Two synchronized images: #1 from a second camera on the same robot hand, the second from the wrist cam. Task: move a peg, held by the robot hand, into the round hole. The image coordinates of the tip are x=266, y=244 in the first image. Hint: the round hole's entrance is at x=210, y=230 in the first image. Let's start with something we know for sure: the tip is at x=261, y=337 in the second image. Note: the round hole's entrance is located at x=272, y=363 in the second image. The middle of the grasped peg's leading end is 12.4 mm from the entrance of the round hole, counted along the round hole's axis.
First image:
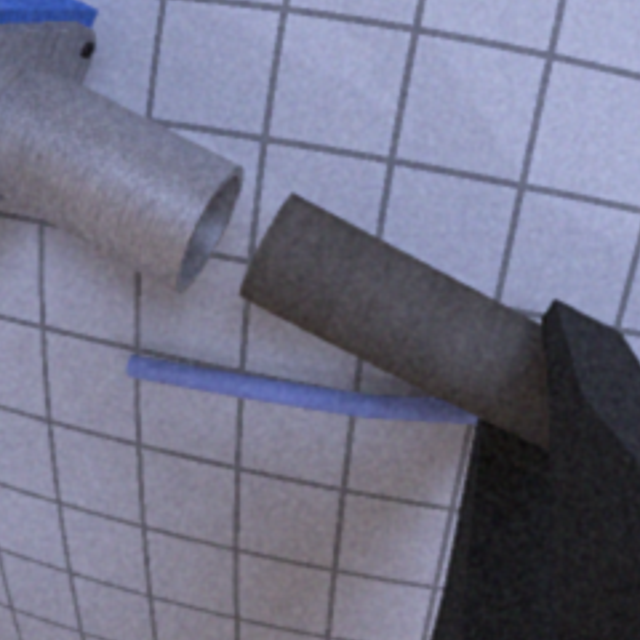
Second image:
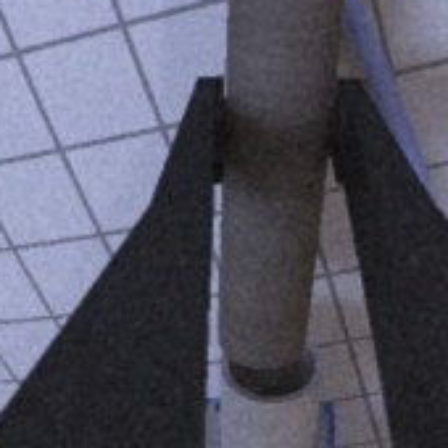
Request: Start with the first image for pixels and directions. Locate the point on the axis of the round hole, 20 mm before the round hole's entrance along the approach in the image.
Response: x=294, y=272

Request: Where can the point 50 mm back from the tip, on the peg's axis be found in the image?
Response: x=478, y=354

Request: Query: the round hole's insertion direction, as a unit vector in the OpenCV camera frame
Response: [-0.88, -0.45, -0.19]

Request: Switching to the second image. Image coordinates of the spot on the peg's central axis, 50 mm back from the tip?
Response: x=273, y=187

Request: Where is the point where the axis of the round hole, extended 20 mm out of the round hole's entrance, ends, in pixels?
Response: x=274, y=315

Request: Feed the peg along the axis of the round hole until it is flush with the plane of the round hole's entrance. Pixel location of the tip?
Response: x=260, y=366

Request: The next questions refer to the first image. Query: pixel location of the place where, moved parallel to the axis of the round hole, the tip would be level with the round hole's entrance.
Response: x=214, y=217

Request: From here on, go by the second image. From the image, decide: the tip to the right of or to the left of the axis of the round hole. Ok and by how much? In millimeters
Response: left, 3.2 mm

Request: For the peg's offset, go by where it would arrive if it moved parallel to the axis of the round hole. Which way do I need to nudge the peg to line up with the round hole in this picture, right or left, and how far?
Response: Right, 3.2 mm
